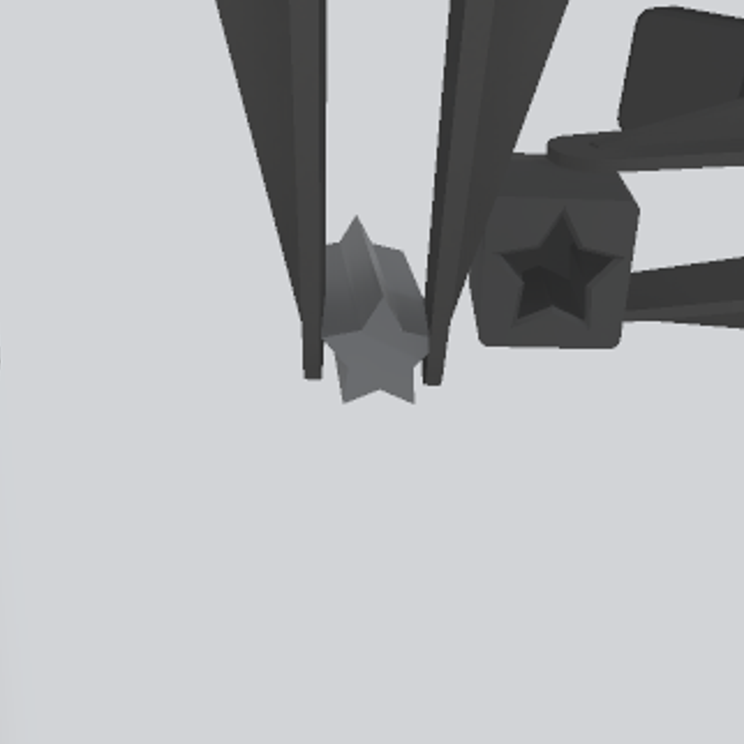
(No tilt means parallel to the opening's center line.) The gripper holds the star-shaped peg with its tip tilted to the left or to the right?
The tip is tilted to the left.

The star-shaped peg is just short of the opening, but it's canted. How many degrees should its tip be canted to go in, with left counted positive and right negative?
-6.4°

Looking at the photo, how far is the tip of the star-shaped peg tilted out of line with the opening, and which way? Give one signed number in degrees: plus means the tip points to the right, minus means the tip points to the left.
-6.4°

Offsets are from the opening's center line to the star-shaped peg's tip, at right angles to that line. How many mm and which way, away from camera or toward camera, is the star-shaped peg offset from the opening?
8.9 mm toward the camera.

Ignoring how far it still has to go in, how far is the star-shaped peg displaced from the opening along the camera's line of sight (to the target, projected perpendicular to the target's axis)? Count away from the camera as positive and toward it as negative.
-8.9 mm

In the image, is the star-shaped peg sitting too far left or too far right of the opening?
Left

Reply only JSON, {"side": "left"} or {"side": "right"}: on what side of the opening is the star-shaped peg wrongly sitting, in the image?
{"side": "left"}

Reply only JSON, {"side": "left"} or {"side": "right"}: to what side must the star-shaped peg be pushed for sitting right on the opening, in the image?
{"side": "right"}

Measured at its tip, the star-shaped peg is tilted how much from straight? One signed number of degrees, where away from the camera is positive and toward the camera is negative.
+3.8°

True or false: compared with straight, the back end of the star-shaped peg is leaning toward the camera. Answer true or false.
true

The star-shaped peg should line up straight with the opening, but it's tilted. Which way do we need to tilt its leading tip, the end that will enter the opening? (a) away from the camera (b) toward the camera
b
